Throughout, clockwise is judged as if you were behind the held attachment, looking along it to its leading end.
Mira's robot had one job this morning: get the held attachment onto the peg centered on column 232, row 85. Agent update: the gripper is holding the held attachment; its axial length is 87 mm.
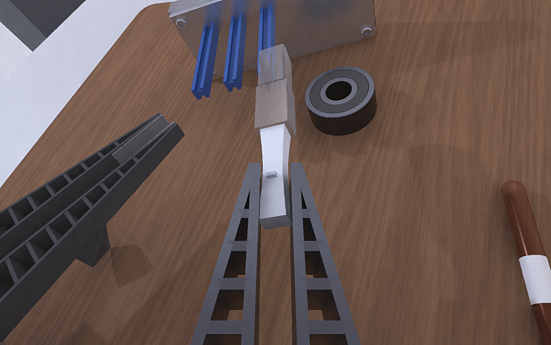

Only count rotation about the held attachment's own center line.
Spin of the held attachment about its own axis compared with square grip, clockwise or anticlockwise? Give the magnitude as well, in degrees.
Anticlockwise, 20°
